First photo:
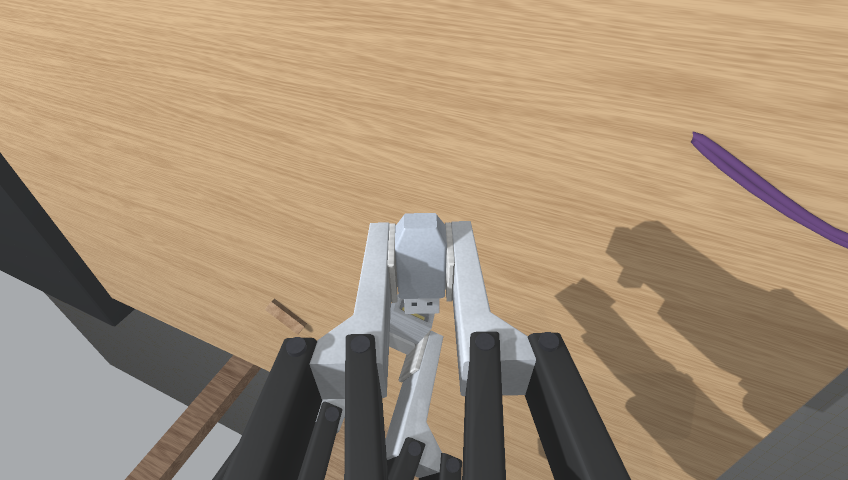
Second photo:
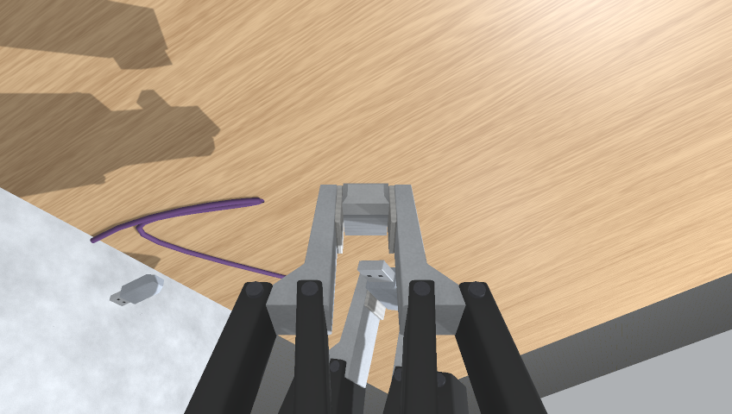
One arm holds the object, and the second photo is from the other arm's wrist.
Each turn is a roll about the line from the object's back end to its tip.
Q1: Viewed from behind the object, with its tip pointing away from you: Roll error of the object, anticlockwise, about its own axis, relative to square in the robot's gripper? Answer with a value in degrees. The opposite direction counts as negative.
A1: 0.0
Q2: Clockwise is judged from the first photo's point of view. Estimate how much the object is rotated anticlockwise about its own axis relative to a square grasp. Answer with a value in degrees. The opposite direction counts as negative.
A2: 0.0
